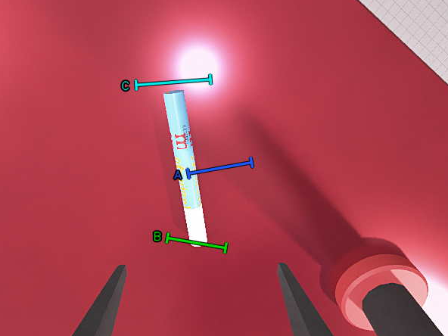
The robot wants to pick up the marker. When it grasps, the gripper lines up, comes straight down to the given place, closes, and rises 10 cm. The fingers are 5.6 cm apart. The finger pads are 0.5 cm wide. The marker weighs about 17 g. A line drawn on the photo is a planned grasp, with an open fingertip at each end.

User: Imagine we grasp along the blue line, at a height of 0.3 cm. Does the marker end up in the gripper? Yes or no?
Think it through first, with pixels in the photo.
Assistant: Open fingertips: (188, 173) and (251, 162)
Way in: a finger hits the marker at (187, 181).
Answer: No
